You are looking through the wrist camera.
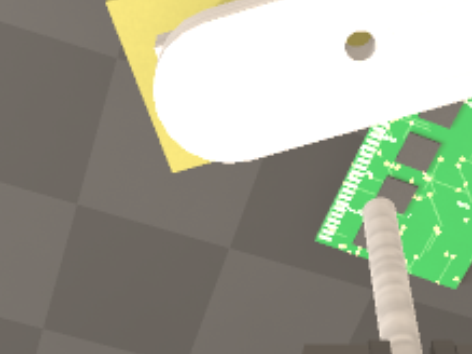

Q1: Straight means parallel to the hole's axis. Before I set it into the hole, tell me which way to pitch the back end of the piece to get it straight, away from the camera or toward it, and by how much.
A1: Toward the camera by 4°

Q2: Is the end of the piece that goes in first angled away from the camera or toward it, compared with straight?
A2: toward

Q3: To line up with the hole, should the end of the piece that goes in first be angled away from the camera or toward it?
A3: away

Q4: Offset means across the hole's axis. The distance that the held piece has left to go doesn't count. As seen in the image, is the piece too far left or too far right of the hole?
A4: Too far left

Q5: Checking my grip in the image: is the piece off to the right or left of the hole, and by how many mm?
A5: Left, 2.3 mm

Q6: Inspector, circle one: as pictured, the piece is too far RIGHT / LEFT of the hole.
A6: Left

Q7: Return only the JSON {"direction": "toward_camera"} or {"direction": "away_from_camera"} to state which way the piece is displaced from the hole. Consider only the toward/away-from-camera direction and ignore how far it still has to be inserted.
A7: {"direction": "away_from_camera"}

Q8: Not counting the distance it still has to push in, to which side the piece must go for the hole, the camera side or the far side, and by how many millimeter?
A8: To the camera side, 6.5 mm.

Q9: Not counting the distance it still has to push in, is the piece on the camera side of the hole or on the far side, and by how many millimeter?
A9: On the far side, 6.5 mm.
